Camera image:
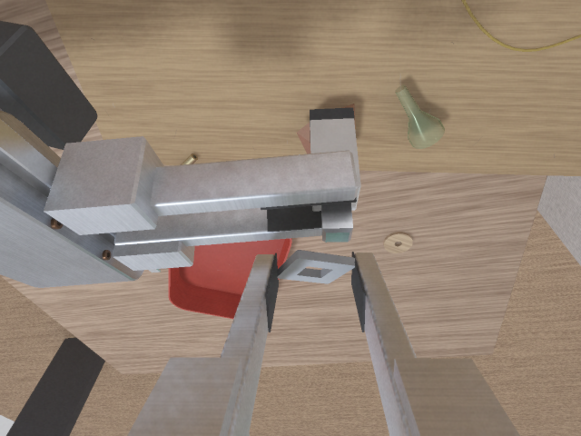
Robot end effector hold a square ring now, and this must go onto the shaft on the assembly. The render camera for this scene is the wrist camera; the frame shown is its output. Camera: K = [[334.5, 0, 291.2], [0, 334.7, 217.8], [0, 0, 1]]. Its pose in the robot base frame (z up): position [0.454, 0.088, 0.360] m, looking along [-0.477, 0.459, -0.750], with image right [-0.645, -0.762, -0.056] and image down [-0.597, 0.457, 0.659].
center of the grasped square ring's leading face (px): (314, 264)
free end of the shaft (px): (337, 237)
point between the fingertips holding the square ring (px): (314, 268)
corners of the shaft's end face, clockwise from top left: (326, 232), (349, 232), (347, 241), (325, 242)
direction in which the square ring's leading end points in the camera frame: [-0.01, -0.88, 0.47]
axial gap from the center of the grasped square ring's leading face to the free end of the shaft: 1 mm
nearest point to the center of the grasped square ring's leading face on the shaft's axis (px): (337, 238)
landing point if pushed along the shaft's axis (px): (314, 263)

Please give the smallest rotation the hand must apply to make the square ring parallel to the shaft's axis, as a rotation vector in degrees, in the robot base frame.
[-1, 0, 0]

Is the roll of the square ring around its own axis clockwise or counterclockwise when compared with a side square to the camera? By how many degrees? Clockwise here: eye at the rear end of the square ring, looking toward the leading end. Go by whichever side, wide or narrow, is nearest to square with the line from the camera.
clockwise, 25 degrees

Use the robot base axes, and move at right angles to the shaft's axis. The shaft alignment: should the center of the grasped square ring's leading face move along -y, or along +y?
-y

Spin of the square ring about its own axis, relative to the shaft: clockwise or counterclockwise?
clockwise

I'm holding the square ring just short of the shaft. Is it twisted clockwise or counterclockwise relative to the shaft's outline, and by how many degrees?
Clockwise, 25 degrees.

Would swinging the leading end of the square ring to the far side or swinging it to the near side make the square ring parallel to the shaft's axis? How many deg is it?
near side, 1 degree

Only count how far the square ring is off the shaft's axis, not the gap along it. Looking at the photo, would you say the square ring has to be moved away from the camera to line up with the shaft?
No

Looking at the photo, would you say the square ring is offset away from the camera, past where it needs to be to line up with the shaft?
Yes

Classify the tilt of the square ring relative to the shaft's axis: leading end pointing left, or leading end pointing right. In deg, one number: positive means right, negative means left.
-1

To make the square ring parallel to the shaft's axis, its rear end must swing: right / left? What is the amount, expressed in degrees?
left, 1 degree

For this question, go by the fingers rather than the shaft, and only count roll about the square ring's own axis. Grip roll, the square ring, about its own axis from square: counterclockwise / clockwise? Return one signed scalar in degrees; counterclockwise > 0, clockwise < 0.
-25

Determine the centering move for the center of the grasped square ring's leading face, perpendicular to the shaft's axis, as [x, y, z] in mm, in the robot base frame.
[16.5, -24.6, 10.7]
